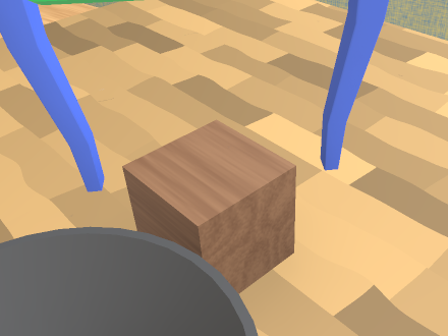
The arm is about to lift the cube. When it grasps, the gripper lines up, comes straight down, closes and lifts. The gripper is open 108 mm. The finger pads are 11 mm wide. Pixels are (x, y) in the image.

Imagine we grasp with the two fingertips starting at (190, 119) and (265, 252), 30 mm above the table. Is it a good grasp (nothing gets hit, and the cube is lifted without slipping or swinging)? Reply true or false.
true
